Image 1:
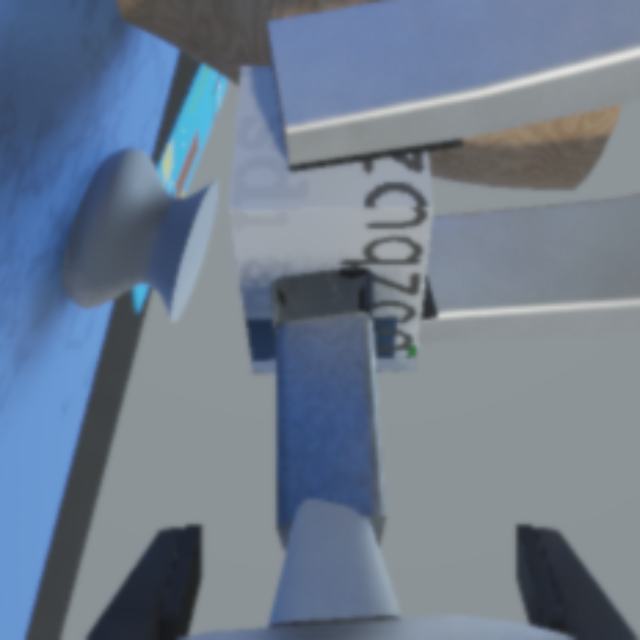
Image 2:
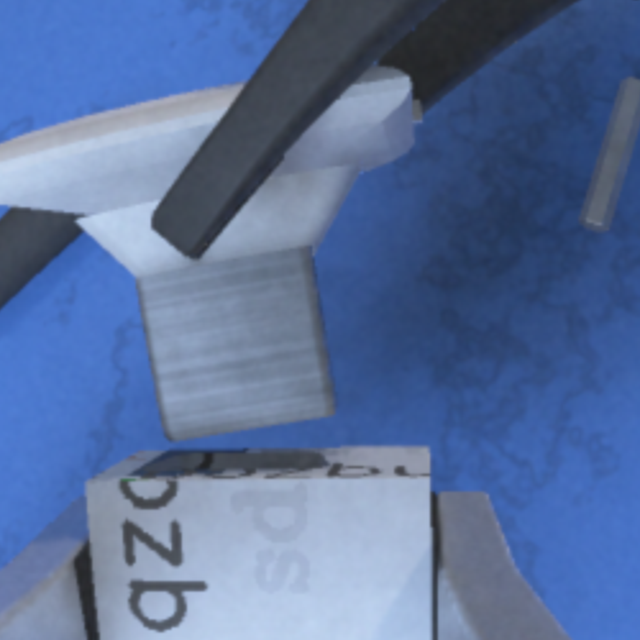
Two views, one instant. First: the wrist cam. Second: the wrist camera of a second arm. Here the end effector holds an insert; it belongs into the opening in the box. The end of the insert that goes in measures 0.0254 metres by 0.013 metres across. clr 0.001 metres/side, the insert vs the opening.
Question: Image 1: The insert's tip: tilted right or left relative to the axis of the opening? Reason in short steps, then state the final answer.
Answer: Tip at (324, 344)
30 mm back along its center line: (333, 598)
If it were straight, that would be at (324, 592)
The difference has a component of 8.8 px right
At about 8.37 px/mm, that's 8.8 / 8.37 = 1.1 mm
Its rear end leans asin(1.1 / 30) = 2° that way, so its tip points left
=> Left
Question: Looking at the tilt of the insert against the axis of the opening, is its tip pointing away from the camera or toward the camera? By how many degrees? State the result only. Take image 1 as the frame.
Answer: Toward, 8°
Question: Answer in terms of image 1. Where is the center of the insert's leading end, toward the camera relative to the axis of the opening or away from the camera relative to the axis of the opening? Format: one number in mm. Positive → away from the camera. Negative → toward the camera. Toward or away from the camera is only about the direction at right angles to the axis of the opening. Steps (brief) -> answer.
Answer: Image 1: tip at (324, 344), opening at (322, 315)
Image 2: tip at (256, 422), opening at (240, 460)
Let g be the gap along the axis, d the offset away from image 1's camera, and s the offset to the right in image 1
s ≈ 0.2 mm
In image 1 it looks 3.8 mm out along the axis: 0.89 g + 0.46 d = 3.8
In image 2 it looks 2.5 mm across the axis (right is positive): -0.98 d - 0.21 s = 2.5
Solving: g = 5.6 mm, d = -2.6 mm
=> -2.6
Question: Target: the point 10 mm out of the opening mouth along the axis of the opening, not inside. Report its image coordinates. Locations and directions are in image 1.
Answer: (322, 382)
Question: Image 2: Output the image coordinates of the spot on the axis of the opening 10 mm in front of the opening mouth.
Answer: (238, 392)
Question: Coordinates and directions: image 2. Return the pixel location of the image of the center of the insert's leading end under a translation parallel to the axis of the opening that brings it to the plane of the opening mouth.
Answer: (257, 460)
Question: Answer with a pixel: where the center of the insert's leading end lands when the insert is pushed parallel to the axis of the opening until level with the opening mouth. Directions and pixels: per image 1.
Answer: (324, 306)
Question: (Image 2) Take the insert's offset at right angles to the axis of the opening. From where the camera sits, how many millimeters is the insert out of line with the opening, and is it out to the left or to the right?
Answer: 2.5 mm, to the right
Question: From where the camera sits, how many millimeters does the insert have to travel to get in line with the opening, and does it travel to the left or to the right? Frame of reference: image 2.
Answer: 2.5 mm, to the left
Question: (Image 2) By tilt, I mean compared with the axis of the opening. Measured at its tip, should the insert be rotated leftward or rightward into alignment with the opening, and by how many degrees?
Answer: Leftward, 8°
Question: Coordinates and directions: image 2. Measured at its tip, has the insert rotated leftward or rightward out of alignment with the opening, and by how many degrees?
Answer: Rightward, 8°
